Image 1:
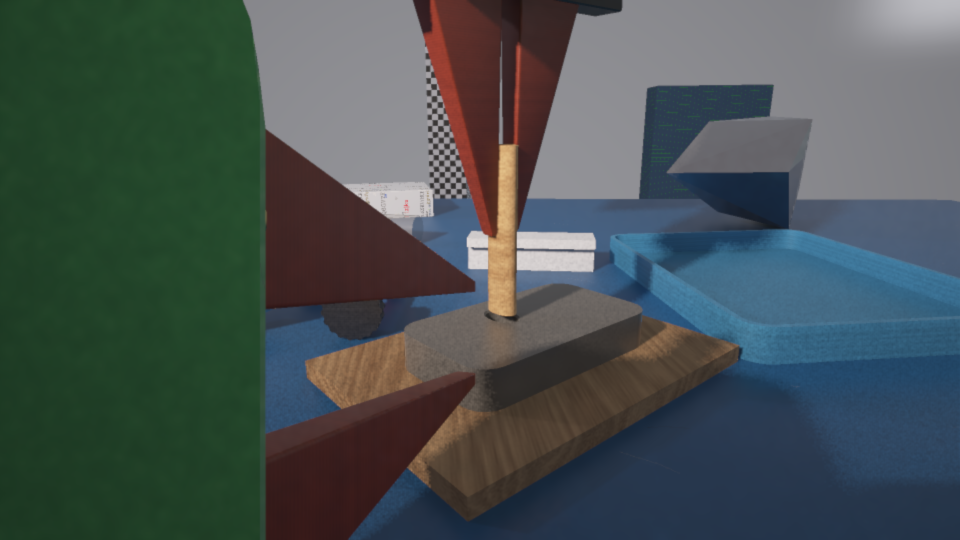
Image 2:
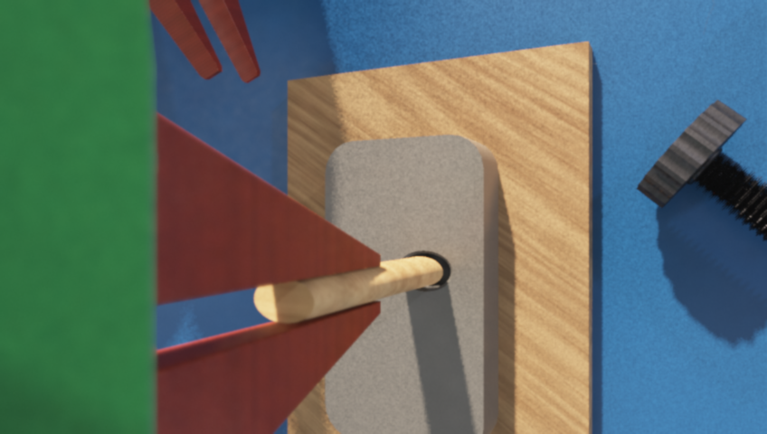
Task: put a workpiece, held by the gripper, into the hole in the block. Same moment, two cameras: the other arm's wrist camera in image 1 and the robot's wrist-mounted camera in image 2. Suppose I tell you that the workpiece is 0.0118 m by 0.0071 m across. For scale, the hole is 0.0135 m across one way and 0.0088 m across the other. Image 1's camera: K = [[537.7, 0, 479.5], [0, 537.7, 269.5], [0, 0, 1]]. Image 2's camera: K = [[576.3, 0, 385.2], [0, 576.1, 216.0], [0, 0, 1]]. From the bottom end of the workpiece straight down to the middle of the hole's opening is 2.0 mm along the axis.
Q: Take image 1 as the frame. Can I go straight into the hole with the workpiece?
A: Yes. It's lined up and straight, so push it straight in.
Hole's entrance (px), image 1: [501, 316]
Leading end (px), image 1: [502, 310]
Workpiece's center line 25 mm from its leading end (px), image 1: [502, 238]
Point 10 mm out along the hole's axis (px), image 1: [501, 288]
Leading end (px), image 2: [420, 271]
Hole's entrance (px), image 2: [424, 271]
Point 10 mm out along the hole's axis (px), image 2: [407, 274]
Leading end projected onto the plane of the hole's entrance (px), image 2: [423, 270]
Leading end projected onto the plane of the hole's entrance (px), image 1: [502, 316]

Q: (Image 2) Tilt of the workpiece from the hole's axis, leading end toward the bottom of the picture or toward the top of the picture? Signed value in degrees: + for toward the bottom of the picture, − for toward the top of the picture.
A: 0
